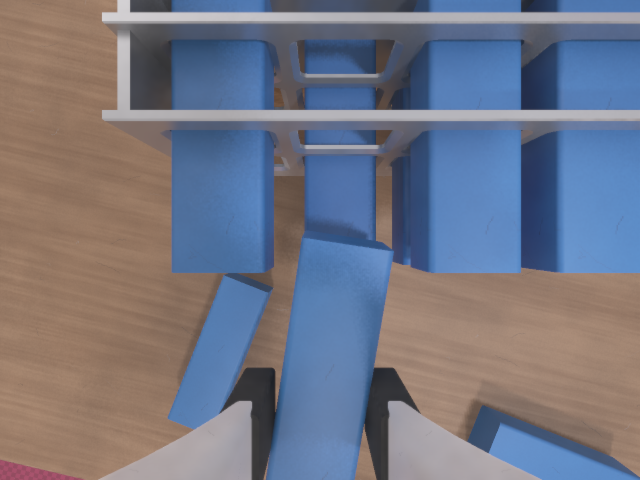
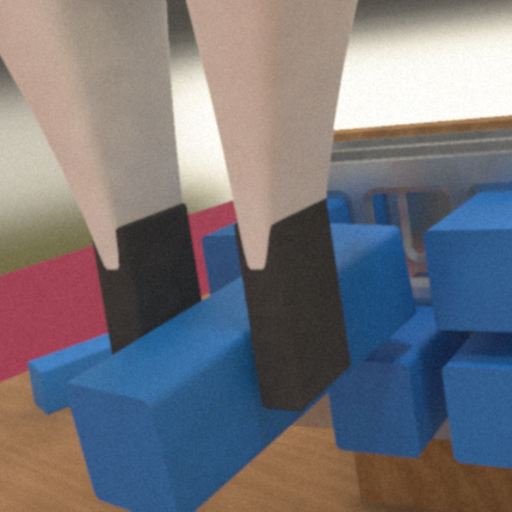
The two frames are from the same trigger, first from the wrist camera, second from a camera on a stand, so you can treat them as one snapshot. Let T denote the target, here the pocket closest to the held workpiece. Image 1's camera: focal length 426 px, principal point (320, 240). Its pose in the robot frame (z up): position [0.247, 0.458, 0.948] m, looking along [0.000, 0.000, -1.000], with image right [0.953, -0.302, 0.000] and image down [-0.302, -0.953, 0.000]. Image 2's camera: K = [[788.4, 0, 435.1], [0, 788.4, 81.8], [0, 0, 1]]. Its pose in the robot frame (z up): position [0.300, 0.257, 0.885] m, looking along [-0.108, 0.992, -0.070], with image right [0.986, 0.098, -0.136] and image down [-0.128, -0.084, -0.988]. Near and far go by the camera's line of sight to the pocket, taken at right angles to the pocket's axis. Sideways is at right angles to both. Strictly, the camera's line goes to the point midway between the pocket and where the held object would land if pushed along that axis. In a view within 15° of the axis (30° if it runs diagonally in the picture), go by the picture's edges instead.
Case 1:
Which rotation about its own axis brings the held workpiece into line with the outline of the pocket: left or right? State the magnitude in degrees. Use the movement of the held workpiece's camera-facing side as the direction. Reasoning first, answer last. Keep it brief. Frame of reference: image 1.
Across its tip, its midline runs from (303, 233) to (388, 246)
Matched to the pocket, that would run from (303, 233) to (388, 246)
So it's rolled about 0°
Answer: 0 deg
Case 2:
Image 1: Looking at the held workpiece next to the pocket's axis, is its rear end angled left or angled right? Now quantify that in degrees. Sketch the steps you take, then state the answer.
Tip at (345, 239)
50 mm back along its center line: (319, 403)
If it were straight, that would be at (345, 413)
The difference has a component of 26.7 px left
At about 3.41 px/mm, that's 26.7 / 3.41 = 7.8 mm
Its rear end leans asin(7.8 / 50) = 9° that way, so its tip points right
Answer: left, 9 deg
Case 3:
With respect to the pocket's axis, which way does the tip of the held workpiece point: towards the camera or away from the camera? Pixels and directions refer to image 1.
towards
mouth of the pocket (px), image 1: (343, 143)
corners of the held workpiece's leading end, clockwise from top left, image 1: (305, 230), (382, 241), (395, 251), (301, 237)
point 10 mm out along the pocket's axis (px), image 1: (343, 178)
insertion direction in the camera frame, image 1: [0.00, -1.00, 0.00]
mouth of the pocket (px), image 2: (412, 237)
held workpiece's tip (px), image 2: (369, 268)
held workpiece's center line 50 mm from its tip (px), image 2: (231, 370)
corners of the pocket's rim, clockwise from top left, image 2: (367, 195), (447, 191), (459, 280), (379, 280)
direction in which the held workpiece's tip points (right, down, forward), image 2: [0.51, -0.23, 0.83]
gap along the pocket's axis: 27.8 mm
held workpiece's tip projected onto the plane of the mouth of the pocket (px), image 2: (414, 237)
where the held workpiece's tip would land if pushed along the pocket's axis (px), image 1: (345, 143)
